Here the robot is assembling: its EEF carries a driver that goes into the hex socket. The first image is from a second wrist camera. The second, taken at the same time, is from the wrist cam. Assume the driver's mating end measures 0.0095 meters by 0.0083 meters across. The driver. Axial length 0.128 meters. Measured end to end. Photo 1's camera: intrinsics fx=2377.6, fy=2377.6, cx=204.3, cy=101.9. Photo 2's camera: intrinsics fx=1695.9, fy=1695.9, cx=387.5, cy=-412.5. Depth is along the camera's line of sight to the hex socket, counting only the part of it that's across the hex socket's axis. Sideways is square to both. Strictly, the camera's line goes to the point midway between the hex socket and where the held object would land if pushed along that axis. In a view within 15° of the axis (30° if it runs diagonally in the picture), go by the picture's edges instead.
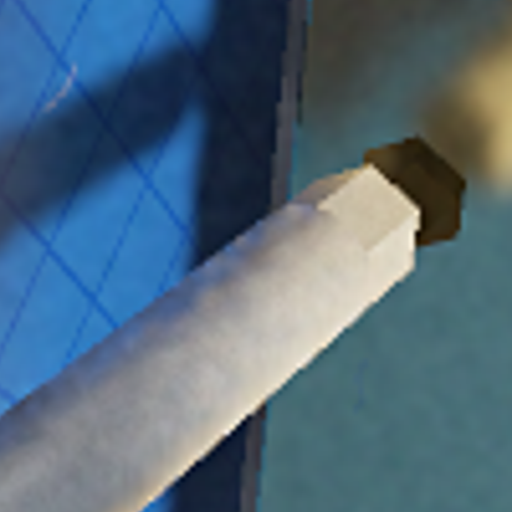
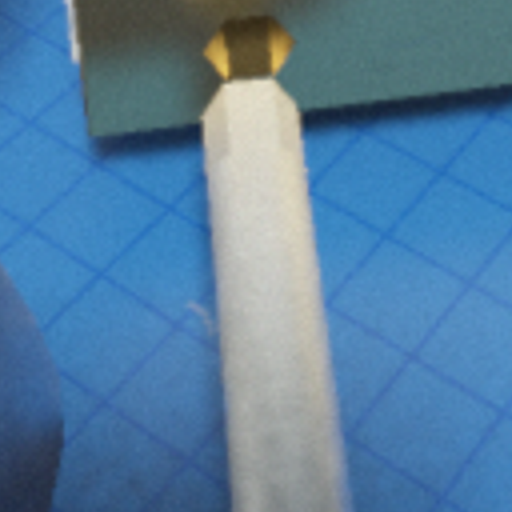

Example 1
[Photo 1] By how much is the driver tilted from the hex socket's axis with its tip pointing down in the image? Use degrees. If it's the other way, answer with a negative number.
0
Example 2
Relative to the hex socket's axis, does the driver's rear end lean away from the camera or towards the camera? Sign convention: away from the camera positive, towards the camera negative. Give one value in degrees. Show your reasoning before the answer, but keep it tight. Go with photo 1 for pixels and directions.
If it were straight, the driver would be seen about 33° from end-on
It's seen about 31° from end-on
Its rear end leans 33 - 31 = 2° towards the camera, so its tip points away from the camera
Answer: -2
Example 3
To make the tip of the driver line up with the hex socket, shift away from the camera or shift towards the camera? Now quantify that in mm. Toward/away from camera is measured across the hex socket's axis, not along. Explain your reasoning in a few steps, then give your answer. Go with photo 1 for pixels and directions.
Photo 1: tip at (366, 221), hex socket at (410, 194)
Photo 2: tip at (249, 107), hex socket at (250, 47)
Let g be the gap along the axis, d the offset away from photo 1's camera, and s the offset downward in photo 1
s ≈ -0.6 mm
In photo 1 it looks 3.8 mm out along the axis: 0.52 g + 0.85 d = 3.8
In photo 2 it looks -1.0 mm across the axis (right is positive): 0.74 d + 0.67 s = -1.0
Solving: g = 8.6 mm, d = -0.8 mm
Answer: Away, 0.8 mm
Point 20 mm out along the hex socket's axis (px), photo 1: (298, 290)
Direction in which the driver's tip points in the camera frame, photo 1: [0.46, -0.29, 0.84]
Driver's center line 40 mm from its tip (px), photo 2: (288, 464)
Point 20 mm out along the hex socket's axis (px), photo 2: (271, 192)
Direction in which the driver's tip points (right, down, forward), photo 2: [-0.15, -0.46, 0.87]
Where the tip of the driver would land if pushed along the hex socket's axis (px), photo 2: (240, 48)
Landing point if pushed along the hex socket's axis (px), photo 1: (412, 182)
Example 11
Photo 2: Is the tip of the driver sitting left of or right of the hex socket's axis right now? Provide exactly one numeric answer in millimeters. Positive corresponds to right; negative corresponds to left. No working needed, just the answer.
-1.0
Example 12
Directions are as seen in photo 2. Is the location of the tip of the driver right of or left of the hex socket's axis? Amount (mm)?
Left, 1.0 mm
